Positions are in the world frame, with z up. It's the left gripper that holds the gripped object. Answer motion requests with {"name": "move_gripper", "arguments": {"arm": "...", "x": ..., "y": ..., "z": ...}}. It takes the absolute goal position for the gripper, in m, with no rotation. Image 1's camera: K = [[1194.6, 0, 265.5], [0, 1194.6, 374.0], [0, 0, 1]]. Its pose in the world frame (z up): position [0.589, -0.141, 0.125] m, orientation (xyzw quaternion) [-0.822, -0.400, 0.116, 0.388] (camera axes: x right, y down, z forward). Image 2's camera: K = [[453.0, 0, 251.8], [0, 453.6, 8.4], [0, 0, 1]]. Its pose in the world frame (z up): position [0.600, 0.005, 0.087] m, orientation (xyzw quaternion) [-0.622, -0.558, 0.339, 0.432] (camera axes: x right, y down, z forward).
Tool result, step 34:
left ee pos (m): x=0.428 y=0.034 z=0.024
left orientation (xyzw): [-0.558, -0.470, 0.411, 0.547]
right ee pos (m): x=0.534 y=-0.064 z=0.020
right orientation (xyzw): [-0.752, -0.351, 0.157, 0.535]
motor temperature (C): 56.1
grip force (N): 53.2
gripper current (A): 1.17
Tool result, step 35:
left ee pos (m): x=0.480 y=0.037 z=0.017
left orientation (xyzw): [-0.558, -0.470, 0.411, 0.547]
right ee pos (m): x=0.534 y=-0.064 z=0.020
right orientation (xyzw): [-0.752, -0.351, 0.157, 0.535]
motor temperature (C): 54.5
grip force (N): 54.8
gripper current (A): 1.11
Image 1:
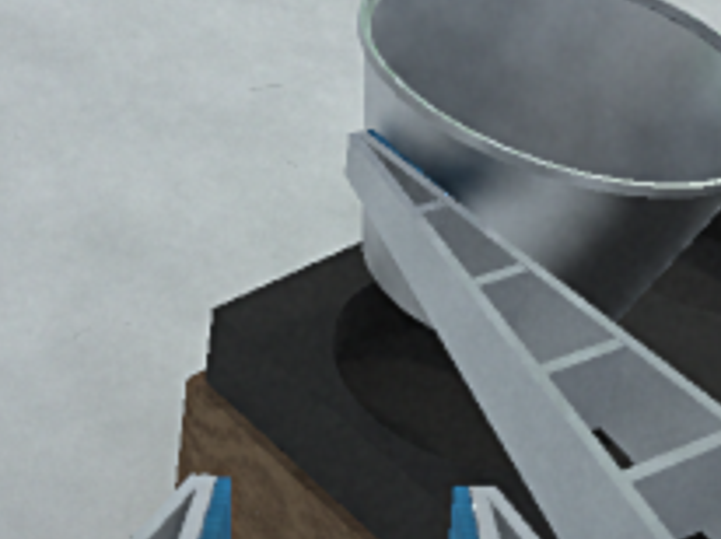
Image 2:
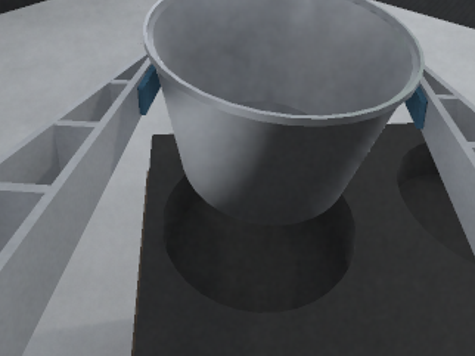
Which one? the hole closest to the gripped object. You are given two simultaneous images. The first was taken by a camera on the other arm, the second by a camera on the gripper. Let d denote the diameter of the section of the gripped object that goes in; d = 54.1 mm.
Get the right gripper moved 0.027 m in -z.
{"name": "move_gripper", "arguments": {"arm": "right", "x": 0.534, "y": -0.064, "z": -0.007}}
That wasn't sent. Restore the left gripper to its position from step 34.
{"name": "move_gripper", "arguments": {"arm": "left", "x": 0.428, "y": 0.034, "z": 0.024}}
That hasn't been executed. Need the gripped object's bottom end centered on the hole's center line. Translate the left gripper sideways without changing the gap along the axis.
{"name": "move_gripper", "arguments": {"arm": "left", "x": 0.486, "y": 0.036, "z": 0.017}}
